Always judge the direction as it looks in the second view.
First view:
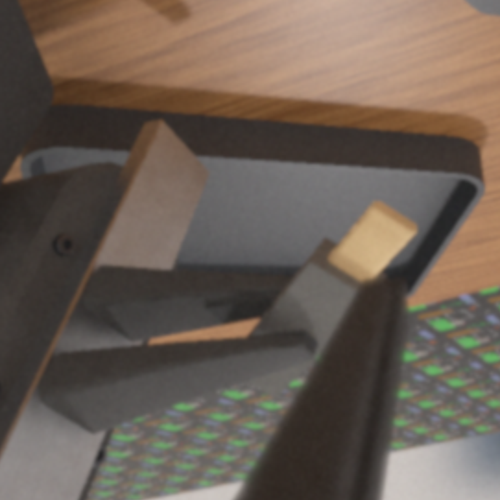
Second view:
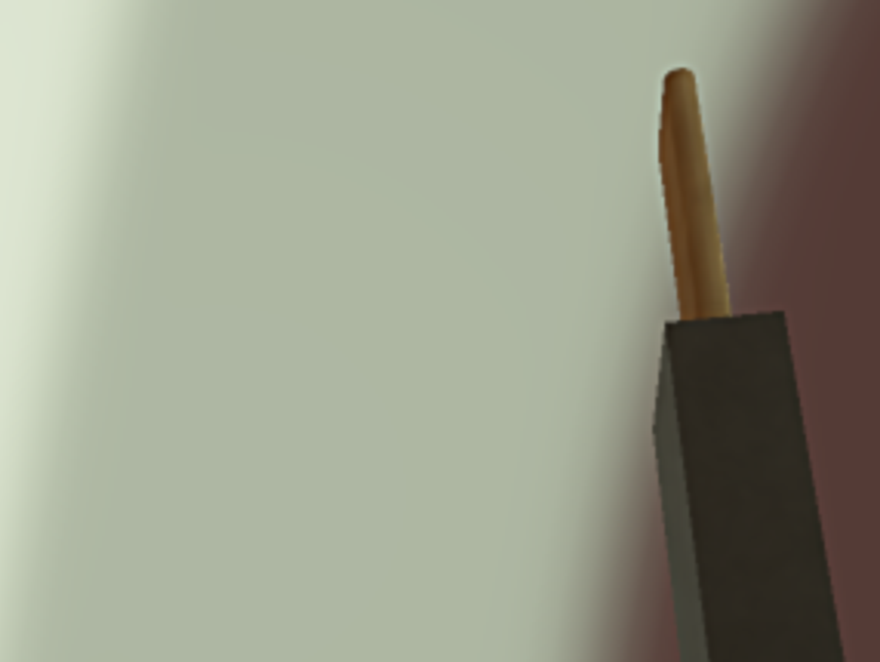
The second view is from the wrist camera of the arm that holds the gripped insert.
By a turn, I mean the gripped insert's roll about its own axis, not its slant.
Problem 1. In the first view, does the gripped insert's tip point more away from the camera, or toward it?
Toward
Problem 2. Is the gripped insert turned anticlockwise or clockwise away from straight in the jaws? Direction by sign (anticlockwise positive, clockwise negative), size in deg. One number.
13
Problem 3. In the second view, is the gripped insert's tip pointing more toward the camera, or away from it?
Away
